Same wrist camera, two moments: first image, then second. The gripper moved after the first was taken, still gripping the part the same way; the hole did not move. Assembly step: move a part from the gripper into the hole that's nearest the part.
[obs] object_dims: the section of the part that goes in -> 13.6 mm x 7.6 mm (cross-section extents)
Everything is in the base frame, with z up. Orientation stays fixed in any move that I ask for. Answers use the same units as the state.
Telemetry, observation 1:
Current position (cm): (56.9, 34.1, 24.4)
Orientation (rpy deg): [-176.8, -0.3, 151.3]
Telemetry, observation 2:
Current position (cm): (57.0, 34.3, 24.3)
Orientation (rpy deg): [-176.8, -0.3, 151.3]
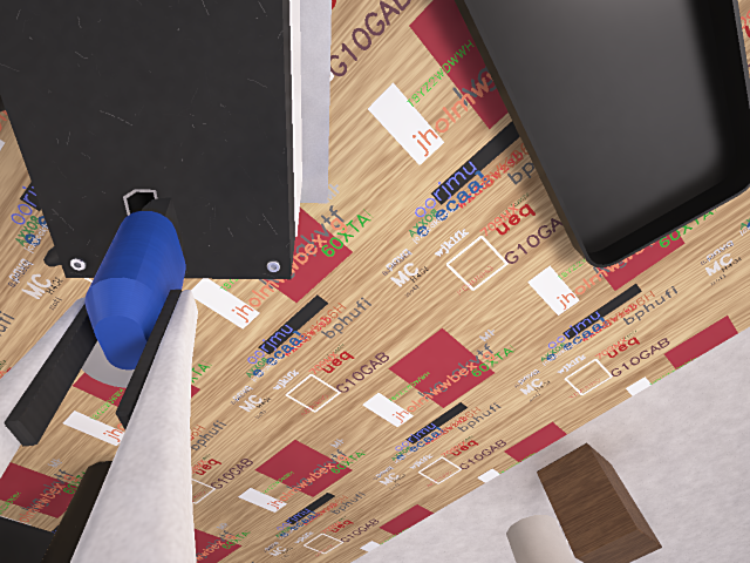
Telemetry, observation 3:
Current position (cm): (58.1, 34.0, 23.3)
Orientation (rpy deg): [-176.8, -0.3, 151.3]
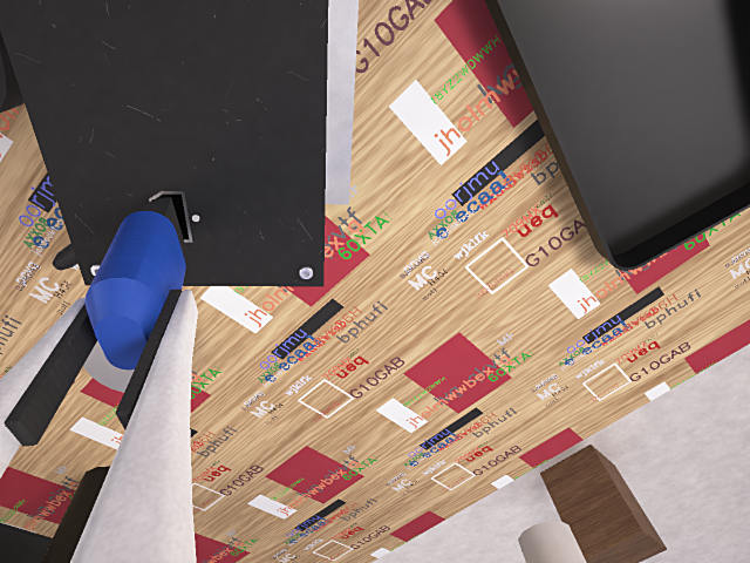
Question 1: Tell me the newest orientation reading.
[-176.8, -0.3, 151.3]
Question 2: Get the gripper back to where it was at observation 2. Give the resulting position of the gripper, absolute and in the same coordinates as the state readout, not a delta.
(57.0, 34.3, 24.3)
